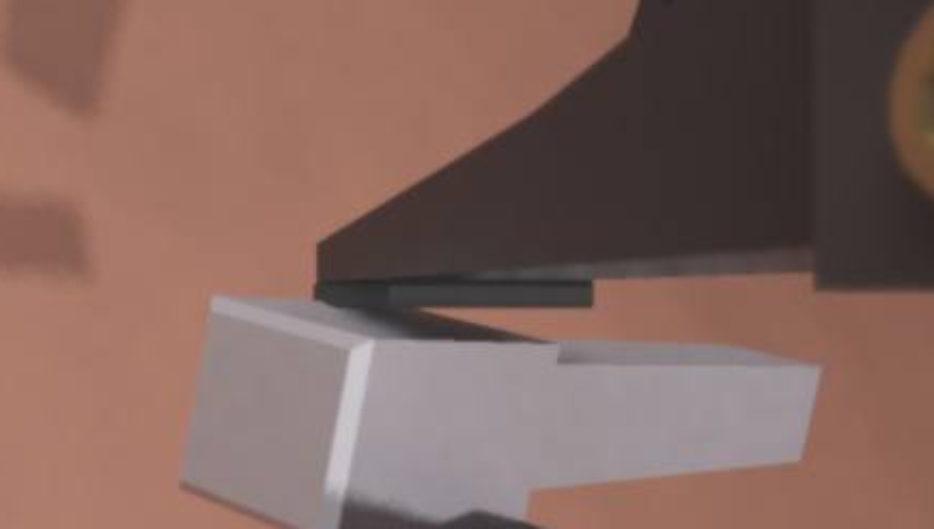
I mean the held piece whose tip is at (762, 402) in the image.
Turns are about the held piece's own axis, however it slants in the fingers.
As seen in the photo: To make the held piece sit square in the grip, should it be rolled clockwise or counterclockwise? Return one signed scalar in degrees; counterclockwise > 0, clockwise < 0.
11.7
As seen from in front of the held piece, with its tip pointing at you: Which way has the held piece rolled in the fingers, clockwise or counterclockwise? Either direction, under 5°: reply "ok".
Counterclockwise
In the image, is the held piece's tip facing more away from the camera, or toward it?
Away
